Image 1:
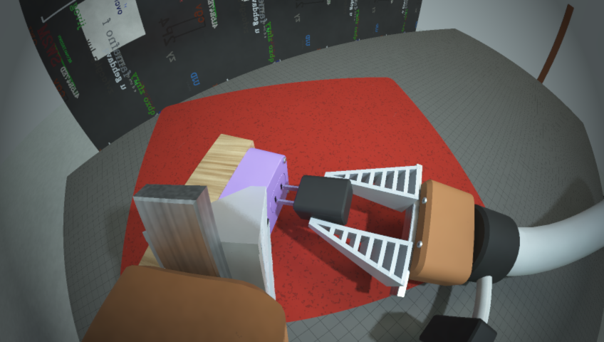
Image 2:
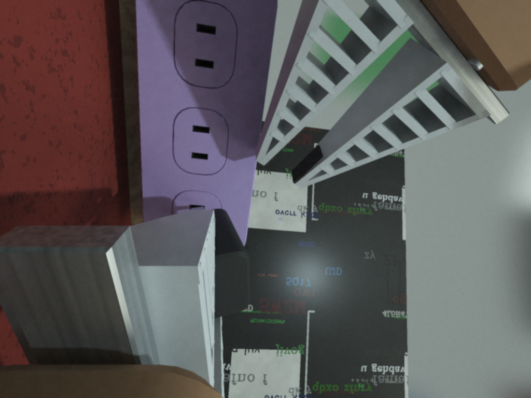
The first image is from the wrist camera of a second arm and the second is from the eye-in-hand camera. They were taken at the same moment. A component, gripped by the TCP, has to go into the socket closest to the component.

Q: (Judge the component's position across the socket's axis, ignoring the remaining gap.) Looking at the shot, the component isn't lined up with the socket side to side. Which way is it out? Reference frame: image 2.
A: Right

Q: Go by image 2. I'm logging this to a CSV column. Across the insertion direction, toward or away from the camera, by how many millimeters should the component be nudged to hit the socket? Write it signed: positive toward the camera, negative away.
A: -1.3

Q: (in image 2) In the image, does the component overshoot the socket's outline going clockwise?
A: No.

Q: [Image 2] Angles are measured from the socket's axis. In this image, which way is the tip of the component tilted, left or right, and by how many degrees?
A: Left, 14 degrees

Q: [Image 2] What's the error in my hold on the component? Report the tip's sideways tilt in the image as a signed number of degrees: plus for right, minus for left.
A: -14°

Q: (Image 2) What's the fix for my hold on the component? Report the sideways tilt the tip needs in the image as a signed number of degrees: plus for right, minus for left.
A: 14°
